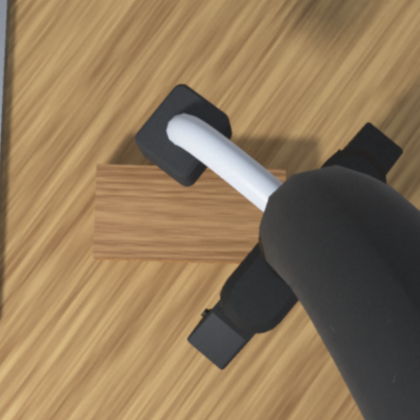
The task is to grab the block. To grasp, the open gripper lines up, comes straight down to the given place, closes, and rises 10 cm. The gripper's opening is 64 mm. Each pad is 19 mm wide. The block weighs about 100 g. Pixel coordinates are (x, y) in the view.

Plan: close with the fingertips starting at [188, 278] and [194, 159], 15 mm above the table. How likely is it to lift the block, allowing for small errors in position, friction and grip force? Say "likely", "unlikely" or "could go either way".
likely
